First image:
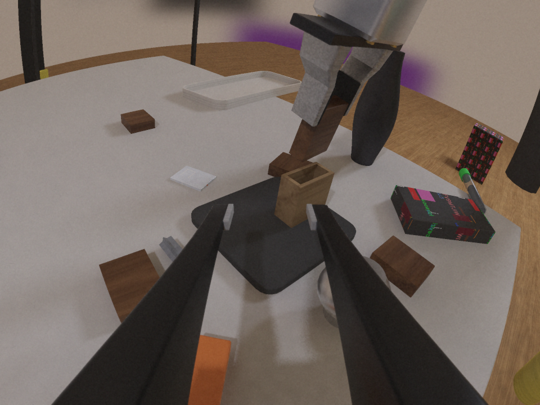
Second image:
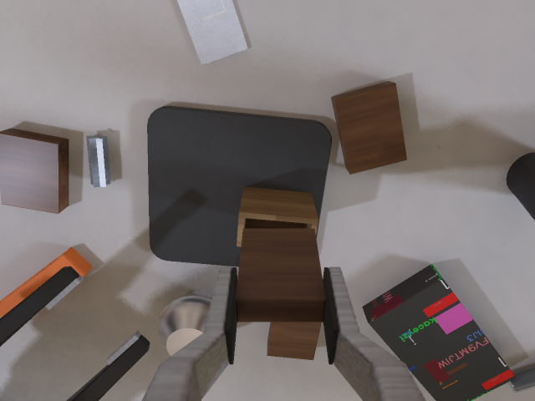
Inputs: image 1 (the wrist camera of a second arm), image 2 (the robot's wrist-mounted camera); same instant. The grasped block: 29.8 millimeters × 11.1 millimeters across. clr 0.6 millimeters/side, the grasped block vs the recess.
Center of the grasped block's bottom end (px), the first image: (308,152)
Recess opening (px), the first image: (309,173)
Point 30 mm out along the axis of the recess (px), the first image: (318,134)
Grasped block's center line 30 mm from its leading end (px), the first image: (324,114)
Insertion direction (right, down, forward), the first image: [-0.13, 0.79, 0.59]
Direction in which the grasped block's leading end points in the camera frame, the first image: [-0.27, 0.68, 0.68]
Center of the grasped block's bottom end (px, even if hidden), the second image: (278,238)
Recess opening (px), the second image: (276,232)
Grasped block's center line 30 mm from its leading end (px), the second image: (279,290)
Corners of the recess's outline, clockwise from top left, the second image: (244,218), (311,223), (308,247), (242,241)
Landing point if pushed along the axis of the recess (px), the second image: (278,223)
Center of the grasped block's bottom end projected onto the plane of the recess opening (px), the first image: (304,170)

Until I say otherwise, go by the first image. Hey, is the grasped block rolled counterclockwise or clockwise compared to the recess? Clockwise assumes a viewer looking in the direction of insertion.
Counterclockwise

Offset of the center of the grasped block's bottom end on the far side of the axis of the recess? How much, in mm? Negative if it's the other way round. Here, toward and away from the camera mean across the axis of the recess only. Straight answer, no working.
+2.7

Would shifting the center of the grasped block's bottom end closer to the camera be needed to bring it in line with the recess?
Yes

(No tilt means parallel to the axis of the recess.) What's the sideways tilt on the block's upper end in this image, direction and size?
Right, 10°

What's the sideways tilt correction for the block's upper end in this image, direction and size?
Left, 10°

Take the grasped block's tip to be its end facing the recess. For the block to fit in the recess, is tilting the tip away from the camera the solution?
No

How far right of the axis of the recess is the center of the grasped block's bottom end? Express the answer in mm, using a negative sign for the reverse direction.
-3.8

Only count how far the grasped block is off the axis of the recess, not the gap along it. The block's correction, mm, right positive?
3.8 mm

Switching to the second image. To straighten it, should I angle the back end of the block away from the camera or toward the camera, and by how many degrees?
Toward the camera, 11 degrees

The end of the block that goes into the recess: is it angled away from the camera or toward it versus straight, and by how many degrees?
Toward the camera, 11°
